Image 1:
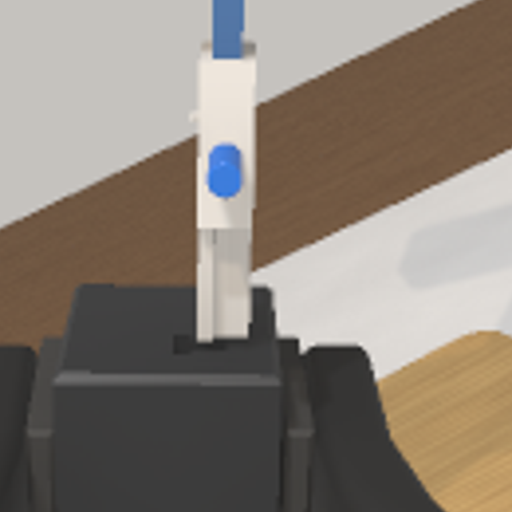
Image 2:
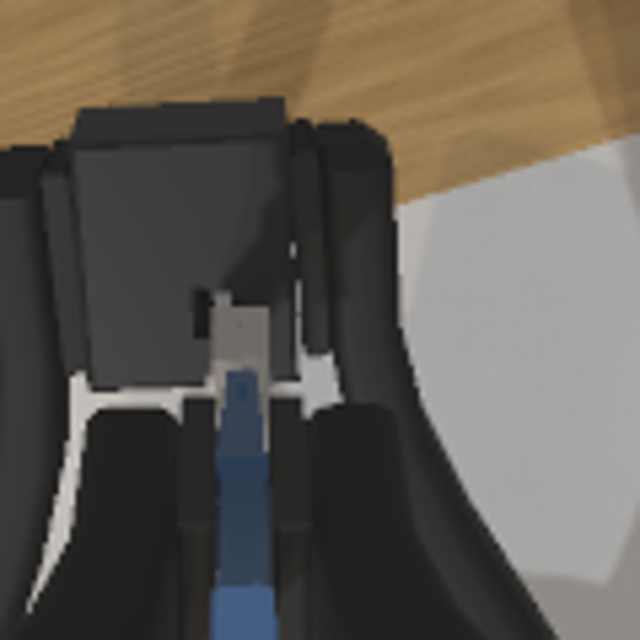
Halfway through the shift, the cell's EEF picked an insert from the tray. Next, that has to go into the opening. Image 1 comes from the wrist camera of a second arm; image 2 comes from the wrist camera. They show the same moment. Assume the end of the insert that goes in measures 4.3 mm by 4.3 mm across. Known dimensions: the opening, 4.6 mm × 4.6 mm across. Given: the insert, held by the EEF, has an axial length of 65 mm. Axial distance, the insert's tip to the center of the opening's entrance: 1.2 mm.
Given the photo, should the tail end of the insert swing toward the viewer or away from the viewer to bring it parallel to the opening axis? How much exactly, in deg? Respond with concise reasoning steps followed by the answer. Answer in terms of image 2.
If it were straight, the insert would be seen about 17° from end-on
It's seen about 17° from end-on
Its tail end leans 17 - 17 = 0°
So: 0°
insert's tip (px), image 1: (223,332)
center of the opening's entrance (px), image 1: (199,345)
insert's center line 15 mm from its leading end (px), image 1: (226,160)
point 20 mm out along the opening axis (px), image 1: (201,114)
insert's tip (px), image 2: (241,315)
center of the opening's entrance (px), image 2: (218,312)
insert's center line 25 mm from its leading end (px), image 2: (242,411)
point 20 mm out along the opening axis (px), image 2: (216,385)
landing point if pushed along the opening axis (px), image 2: (241,311)
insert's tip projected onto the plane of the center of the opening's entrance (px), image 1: (223,345)
